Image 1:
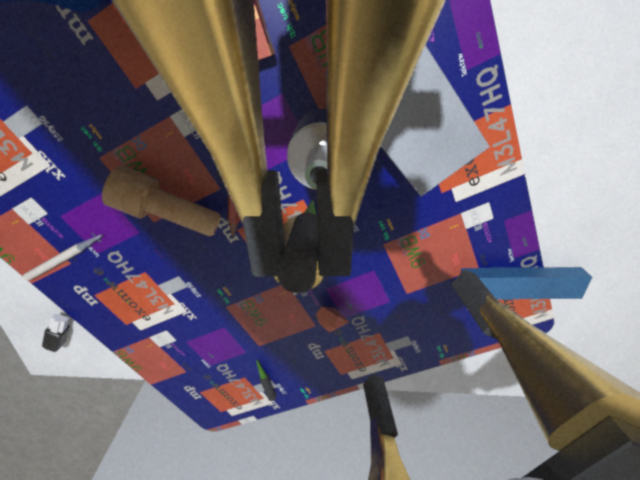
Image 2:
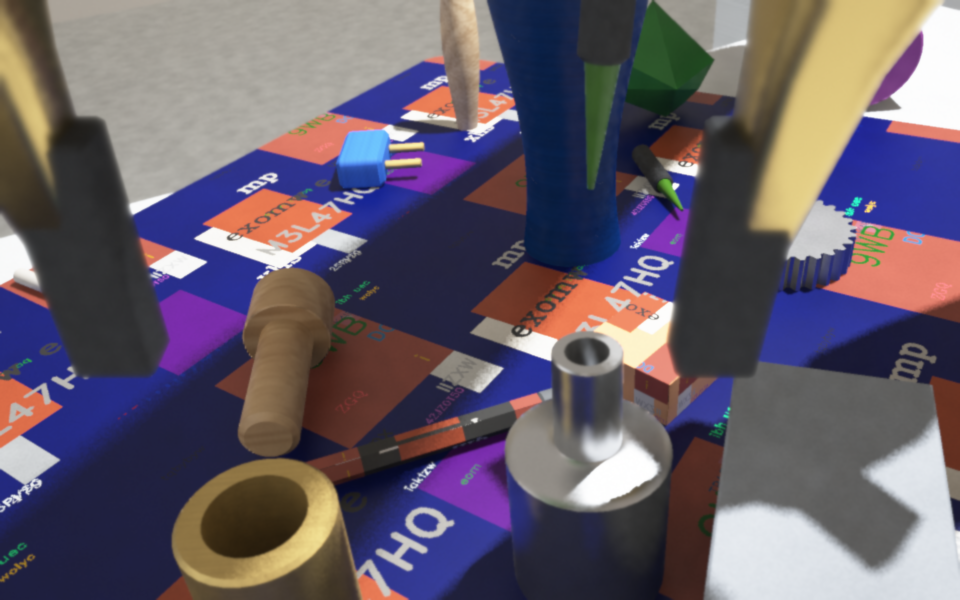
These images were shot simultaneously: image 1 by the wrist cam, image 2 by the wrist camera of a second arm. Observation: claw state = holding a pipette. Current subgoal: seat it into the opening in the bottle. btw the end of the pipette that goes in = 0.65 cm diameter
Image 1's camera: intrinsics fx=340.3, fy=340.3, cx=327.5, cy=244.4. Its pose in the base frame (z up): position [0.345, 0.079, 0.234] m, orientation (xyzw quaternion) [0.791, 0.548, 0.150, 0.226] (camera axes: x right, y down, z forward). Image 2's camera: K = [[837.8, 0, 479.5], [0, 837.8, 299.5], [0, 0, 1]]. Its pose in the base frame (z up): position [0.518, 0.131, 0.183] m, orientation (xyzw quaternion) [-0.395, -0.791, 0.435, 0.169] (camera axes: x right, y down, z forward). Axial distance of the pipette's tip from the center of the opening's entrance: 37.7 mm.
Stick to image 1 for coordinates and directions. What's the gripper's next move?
Swing the pipette's back end 7° away from the viewer, pivoting on its tip. Shift the pipette 2 mm to the right and 2 mm away from the viewer. Then slide it straight in.
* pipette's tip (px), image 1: (312, 202)
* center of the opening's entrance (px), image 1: (319, 175)
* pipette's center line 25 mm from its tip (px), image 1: (307, 224)
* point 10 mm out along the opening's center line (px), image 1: (319, 182)
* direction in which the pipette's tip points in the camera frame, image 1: [0.02, -0.42, 0.91]
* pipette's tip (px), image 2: (590, 188)
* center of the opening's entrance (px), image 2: (587, 351)
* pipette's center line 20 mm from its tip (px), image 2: (600, 85)
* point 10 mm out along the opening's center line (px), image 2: (586, 313)
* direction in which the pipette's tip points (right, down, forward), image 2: [-0.02, 0.86, 0.51]
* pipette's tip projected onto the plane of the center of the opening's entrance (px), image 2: (590, 343)
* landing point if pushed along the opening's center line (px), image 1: (316, 170)

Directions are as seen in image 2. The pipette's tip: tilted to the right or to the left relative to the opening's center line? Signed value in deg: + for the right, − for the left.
-5

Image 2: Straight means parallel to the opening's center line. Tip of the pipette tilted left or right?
Left
